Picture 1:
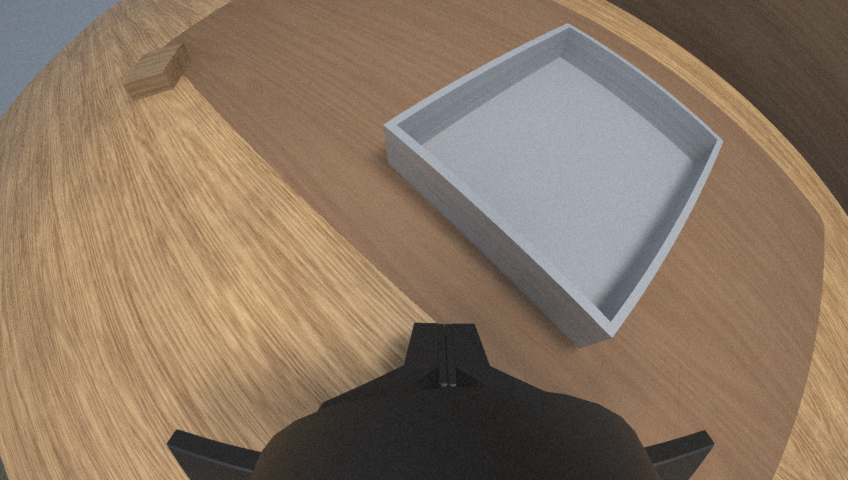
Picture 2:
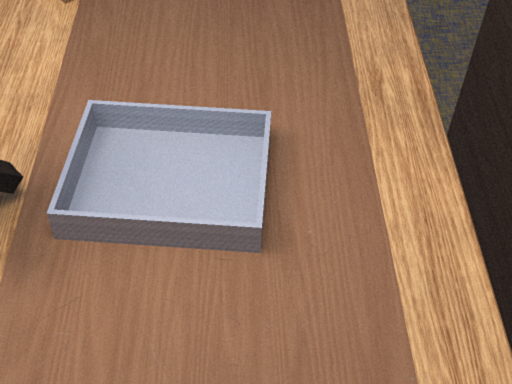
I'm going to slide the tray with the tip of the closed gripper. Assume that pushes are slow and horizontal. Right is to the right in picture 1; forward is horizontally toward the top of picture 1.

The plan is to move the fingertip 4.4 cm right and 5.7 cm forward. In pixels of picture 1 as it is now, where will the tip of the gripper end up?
(545, 198)

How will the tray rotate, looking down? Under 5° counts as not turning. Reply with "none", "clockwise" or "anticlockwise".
none

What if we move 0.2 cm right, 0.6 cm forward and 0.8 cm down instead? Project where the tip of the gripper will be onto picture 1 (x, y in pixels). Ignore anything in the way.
(446, 329)

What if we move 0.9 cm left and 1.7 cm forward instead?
(418, 293)

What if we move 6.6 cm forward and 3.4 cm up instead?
(443, 123)
